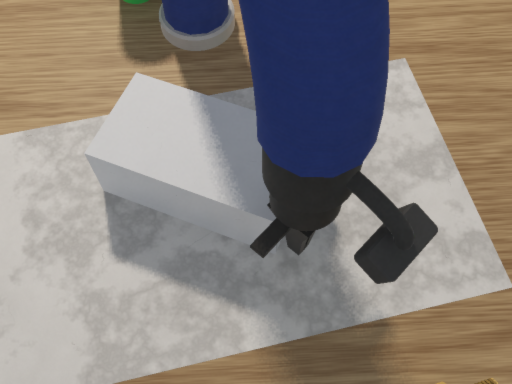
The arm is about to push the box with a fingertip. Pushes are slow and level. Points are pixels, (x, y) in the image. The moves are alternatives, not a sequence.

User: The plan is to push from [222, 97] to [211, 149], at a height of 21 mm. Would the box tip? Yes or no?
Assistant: No

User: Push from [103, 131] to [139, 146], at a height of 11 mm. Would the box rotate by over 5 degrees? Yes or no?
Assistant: No

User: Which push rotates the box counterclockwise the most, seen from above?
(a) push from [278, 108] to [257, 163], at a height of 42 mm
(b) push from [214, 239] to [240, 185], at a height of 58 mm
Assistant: (b)

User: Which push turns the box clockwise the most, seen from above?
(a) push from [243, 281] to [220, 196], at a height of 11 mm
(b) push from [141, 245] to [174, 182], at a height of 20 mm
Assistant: (b)
